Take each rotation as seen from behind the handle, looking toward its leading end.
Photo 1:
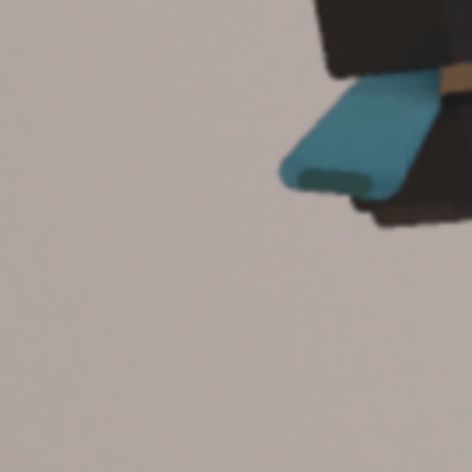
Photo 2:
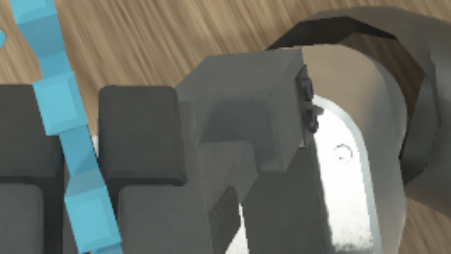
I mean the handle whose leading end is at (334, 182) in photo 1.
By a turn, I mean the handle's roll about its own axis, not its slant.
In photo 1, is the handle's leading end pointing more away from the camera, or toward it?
toward
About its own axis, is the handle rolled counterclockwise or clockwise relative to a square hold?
counterclockwise
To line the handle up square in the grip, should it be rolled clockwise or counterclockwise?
clockwise
